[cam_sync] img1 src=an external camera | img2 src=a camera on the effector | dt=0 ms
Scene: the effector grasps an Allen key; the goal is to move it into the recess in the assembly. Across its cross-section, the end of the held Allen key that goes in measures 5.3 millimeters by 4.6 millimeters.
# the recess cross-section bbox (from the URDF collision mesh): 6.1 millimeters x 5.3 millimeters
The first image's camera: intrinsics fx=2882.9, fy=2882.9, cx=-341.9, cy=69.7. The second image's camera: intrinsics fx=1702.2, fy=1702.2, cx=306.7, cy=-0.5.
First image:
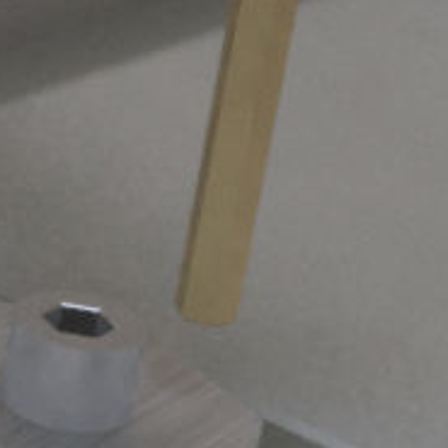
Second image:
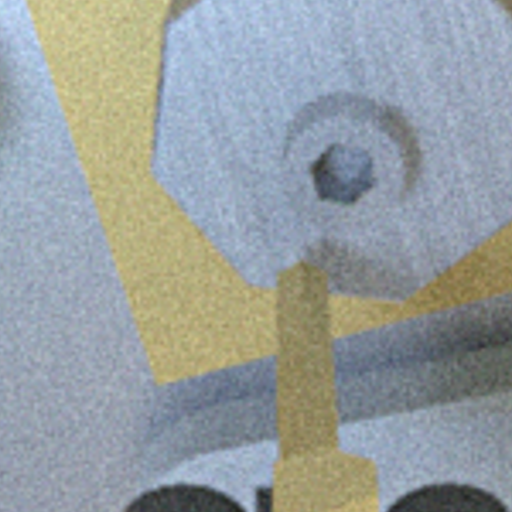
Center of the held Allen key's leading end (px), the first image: (204, 315)
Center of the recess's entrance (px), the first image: (78, 320)
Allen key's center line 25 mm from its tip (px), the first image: (258, 34)
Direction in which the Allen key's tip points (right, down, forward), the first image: [-0.11, 0.93, 0.34]
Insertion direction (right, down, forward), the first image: [-0.10, 0.92, 0.37]
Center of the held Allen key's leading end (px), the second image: (302, 284)
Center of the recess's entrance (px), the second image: (343, 175)
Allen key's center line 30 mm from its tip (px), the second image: (308, 458)
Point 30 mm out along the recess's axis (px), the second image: (351, 319)
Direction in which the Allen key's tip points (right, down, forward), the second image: [-0.02, -0.27, 0.96]
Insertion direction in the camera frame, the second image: [0.00, -0.25, 0.97]
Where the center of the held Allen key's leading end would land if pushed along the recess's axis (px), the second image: (302, 283)
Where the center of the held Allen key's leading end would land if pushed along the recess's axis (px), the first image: (203, 317)
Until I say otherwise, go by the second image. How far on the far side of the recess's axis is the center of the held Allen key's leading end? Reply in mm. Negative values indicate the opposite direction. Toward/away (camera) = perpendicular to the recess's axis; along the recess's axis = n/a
10
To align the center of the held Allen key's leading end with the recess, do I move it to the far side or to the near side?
Near side
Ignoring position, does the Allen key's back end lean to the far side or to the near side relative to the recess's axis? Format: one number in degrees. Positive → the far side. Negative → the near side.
1
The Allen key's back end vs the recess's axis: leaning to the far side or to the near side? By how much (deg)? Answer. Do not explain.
Far side, 1 degree
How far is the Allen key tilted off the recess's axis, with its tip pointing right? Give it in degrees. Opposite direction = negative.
-1
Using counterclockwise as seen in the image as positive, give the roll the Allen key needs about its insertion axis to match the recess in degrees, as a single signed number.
16
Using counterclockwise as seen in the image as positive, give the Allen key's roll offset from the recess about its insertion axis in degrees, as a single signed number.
-16
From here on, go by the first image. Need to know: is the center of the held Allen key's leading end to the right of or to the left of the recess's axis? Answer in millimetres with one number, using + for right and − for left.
10
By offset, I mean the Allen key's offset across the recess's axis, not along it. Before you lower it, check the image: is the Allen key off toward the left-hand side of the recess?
No
